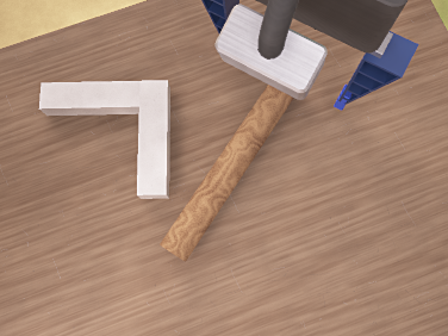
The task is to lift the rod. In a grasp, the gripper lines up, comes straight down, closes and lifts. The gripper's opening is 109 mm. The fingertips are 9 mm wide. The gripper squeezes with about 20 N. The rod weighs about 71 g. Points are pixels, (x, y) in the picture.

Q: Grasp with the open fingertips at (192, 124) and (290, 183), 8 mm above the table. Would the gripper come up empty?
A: No
